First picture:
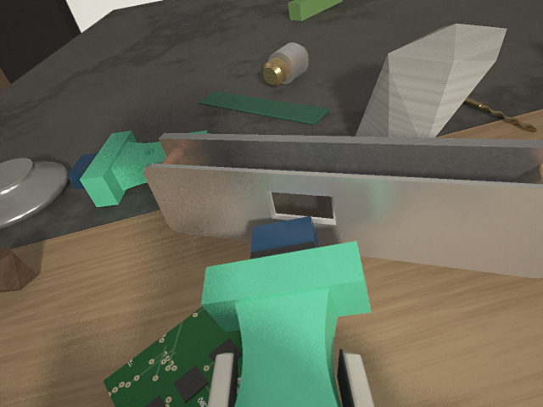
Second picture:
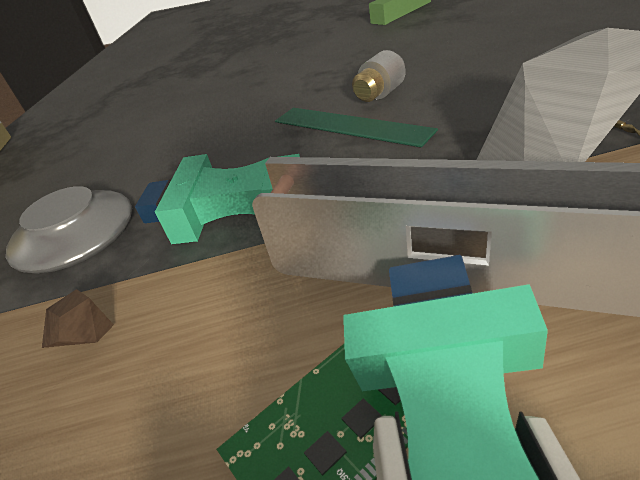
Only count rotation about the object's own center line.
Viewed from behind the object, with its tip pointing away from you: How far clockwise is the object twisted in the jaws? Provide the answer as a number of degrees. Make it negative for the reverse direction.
-17
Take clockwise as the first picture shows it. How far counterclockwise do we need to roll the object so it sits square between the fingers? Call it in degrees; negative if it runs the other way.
-17
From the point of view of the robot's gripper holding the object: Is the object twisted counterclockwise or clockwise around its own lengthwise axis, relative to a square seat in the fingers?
Counterclockwise
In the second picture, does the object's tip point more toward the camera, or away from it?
Away
